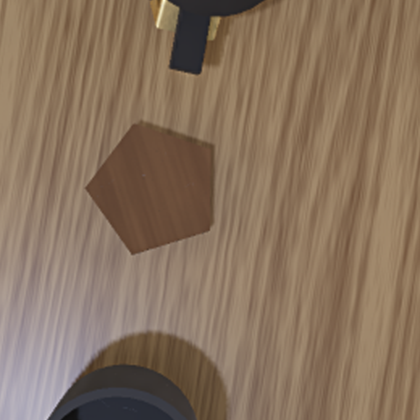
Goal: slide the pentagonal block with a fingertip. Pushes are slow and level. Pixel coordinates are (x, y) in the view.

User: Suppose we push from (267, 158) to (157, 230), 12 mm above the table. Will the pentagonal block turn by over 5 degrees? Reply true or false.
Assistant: true
